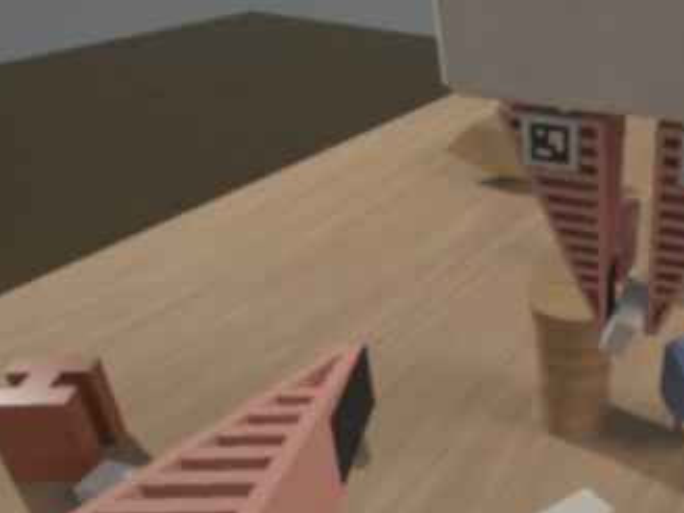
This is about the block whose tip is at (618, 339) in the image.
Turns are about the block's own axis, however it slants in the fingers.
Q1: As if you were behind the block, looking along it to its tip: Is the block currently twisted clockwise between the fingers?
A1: No
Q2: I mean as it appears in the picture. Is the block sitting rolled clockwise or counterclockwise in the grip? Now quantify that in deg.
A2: Clockwise, 19°
